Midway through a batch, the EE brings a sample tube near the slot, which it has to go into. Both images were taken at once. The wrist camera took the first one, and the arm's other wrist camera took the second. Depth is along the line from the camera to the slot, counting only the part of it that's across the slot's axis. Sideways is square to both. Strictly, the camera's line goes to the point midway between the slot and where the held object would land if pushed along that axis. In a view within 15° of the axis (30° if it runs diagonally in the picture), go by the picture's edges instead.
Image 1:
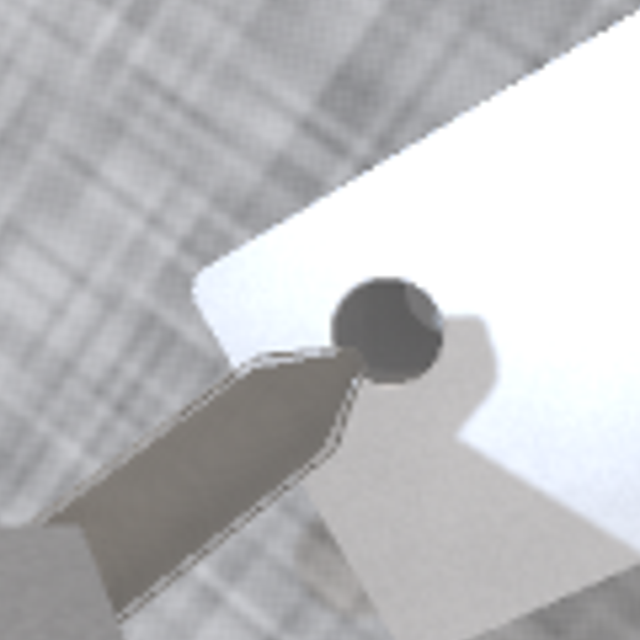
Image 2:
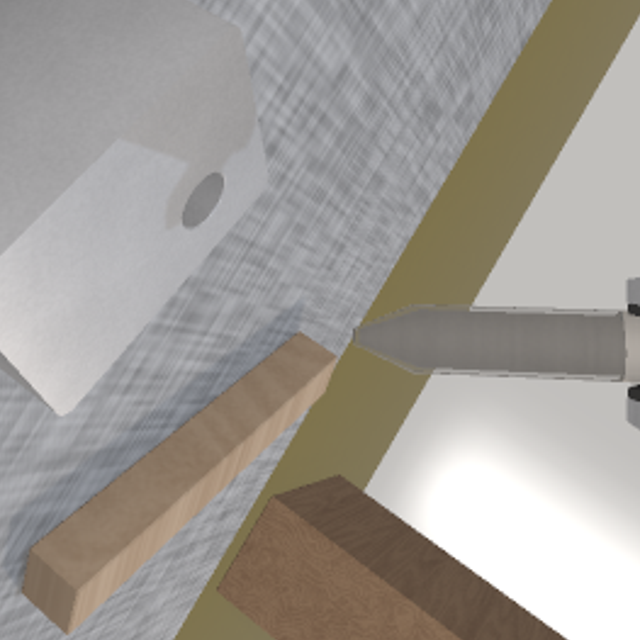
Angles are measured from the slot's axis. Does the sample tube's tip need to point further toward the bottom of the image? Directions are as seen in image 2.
No
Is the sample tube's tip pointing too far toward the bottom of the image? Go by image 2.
Yes
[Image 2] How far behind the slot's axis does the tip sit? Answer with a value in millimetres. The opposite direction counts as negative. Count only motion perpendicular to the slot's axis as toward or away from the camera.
-1.7
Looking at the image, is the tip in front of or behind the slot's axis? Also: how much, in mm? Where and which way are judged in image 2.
1.7 mm in front
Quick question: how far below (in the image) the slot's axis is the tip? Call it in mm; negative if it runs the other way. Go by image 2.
5.1
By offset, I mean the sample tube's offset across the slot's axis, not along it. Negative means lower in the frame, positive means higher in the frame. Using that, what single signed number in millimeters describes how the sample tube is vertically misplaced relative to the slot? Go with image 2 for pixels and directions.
-5.1 mm
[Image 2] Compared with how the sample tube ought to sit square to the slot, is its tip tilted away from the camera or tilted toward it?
Toward it
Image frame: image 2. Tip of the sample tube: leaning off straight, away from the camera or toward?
Toward
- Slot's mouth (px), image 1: (386, 332)
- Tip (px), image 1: (353, 358)
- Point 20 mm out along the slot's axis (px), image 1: (337, 365)
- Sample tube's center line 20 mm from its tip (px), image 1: (198, 477)
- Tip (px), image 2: (353, 336)
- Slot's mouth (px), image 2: (204, 201)
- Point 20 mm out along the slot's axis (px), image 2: (303, 263)
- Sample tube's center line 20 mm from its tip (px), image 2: (492, 341)
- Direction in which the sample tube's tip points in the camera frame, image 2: [-0.99, 0.00, 0.17]
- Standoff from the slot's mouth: 33.2 mm
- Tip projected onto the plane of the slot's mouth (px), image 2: (183, 225)
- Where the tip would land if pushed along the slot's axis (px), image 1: (435, 304)
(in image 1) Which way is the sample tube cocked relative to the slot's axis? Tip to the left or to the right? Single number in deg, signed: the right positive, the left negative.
21
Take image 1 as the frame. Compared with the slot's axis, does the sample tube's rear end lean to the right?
No
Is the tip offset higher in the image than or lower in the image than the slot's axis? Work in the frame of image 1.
Higher
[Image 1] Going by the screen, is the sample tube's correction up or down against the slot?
The correction is down on the screen.
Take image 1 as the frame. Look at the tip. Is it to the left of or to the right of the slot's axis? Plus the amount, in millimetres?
4.4 mm right
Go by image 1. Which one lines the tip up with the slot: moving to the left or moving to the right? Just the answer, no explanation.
Left
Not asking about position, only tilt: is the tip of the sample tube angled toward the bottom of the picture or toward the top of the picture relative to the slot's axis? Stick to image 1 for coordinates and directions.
Up
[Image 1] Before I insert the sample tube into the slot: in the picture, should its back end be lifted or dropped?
Lifted
